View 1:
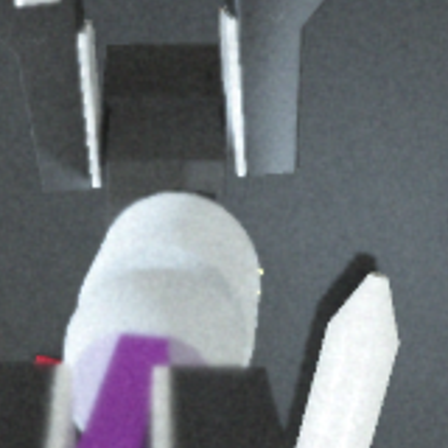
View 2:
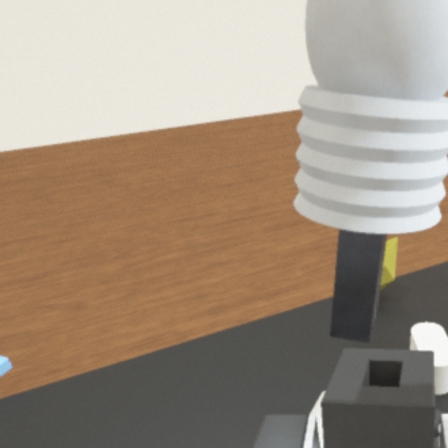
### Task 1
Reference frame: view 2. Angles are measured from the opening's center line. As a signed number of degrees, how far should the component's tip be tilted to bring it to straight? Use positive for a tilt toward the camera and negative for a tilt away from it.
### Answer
+9°
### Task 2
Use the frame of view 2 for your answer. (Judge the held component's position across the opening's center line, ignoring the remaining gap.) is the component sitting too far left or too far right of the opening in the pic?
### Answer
too far left
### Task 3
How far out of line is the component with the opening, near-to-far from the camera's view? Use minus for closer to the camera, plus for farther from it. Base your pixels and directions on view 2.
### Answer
-6.6 mm
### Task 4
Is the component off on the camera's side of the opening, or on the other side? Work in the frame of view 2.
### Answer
the camera's side
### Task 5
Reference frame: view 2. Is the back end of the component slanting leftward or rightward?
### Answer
It slants rightward.
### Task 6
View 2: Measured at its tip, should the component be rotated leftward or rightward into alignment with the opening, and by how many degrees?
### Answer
Rightward, 8°
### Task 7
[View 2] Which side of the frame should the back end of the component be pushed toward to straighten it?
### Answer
Left
